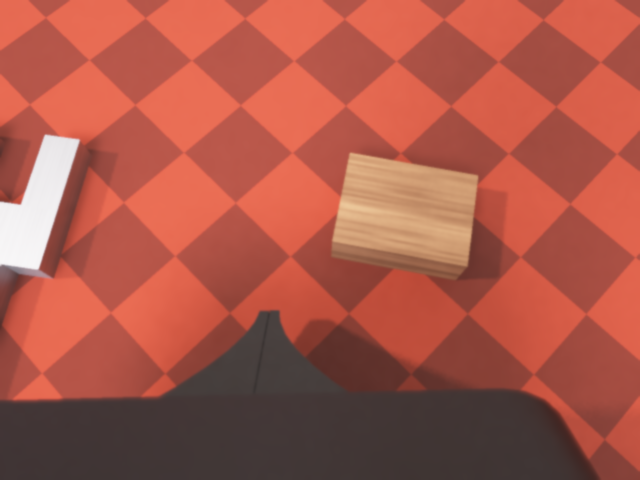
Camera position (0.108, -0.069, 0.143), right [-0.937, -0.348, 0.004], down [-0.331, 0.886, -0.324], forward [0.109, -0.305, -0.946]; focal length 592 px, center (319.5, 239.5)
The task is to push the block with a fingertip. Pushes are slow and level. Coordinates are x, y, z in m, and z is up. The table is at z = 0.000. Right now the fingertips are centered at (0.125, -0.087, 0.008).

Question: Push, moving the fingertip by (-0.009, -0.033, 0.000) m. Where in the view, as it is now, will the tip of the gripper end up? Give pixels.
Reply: (358, 222)

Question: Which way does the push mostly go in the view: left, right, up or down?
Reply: up

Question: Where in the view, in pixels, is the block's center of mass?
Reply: (403, 217)

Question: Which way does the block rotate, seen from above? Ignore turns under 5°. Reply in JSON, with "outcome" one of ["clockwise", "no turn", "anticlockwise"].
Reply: {"outcome": "clockwise"}
